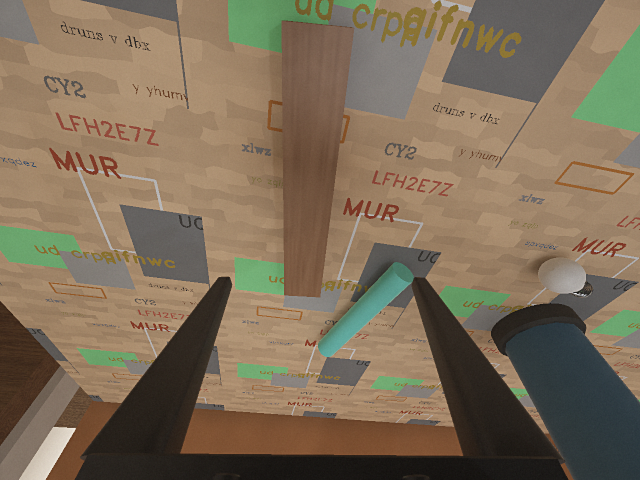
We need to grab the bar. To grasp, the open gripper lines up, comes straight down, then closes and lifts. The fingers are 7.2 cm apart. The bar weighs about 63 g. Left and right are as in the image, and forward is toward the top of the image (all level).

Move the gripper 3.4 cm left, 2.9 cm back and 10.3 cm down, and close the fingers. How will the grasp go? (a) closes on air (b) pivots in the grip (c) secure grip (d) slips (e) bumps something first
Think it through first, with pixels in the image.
Open fingertips: (229, 203) and (324, 203)
Their height above the table: 0.8 cm
Way in: a finger hits the bar at (327, 204).
Answer: e
